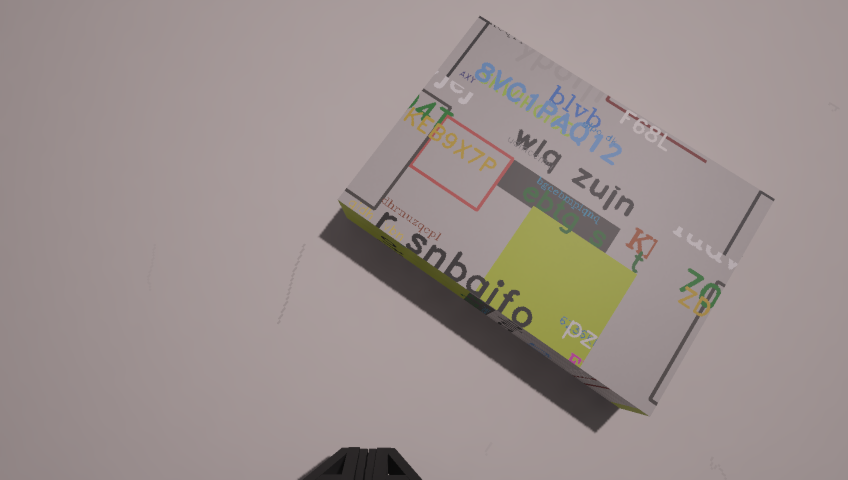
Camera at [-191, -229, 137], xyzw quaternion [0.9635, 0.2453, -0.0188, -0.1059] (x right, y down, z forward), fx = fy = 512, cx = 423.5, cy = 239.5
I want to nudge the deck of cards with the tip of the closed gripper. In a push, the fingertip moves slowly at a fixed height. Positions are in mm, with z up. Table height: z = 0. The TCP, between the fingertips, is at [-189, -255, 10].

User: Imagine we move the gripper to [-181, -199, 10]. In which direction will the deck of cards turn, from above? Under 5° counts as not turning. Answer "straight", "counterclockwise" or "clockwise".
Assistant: straight

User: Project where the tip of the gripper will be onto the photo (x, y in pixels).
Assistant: [505, 262]

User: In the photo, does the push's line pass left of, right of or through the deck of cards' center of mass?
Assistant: Through it
